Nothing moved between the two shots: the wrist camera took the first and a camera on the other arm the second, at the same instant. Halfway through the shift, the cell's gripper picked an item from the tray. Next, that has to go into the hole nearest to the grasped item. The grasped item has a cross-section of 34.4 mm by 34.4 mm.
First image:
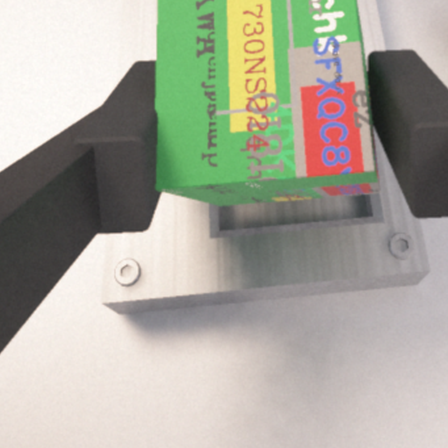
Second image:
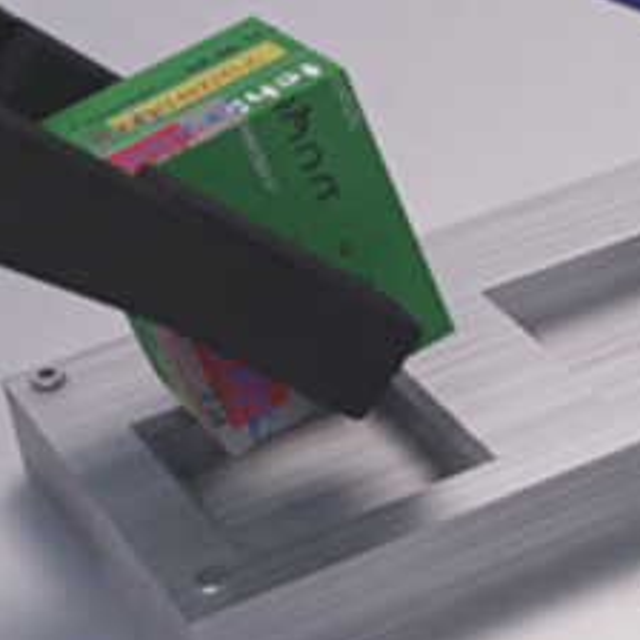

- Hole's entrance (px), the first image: [289, 146]
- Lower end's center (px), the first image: [294, 118]
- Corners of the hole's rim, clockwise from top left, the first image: [214, 86], [351, 75], [374, 214], [218, 228]
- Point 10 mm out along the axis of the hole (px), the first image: [289, 130]
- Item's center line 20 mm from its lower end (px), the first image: [278, 99]
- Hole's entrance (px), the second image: [310, 441]
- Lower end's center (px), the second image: [301, 353]
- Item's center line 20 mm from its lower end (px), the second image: [243, 230]
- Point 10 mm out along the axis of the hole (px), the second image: [301, 383]
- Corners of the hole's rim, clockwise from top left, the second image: [146, 426], [365, 346], [479, 457], [249, 548]
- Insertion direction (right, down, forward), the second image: [0.04, 0.80, 0.60]
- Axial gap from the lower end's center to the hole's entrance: 15.4 mm
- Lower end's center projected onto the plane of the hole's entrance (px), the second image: [316, 443]
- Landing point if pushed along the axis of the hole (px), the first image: [293, 144]
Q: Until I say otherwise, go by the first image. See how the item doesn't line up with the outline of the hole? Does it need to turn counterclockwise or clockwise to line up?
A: counterclockwise
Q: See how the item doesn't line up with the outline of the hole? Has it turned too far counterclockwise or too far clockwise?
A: clockwise
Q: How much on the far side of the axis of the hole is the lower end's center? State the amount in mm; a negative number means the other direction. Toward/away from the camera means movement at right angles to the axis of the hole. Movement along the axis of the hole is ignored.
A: 0.5
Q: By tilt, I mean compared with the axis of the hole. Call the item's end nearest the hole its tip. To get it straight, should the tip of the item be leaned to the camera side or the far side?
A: Lean it 13° to the camera side.
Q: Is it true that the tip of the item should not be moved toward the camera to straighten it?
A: No
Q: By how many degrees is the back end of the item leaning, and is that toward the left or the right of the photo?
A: 9°, toward the left.
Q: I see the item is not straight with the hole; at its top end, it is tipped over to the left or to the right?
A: It is tipped to the left.
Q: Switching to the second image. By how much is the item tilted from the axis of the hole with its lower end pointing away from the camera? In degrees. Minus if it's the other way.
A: -6
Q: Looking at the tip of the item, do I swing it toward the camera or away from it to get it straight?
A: Away
